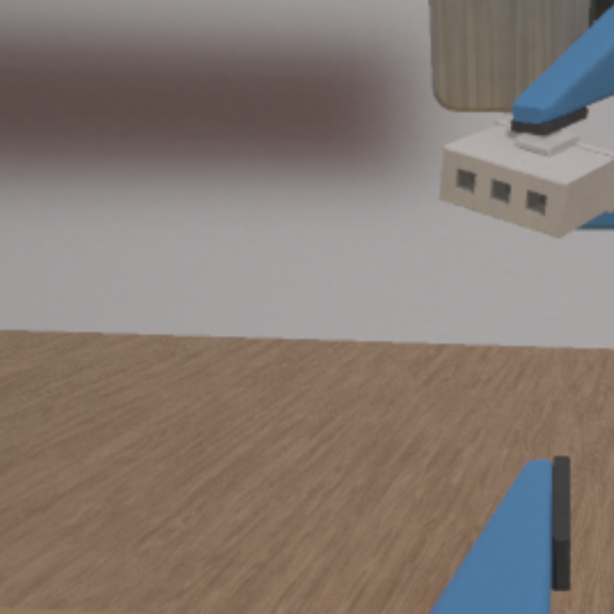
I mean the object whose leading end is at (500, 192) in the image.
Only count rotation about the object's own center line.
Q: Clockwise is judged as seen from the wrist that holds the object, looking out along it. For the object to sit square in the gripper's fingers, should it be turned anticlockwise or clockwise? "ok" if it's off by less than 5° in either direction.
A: Clockwise

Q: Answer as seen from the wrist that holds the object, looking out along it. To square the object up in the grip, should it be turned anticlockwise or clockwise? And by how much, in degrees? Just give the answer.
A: Clockwise, 8°
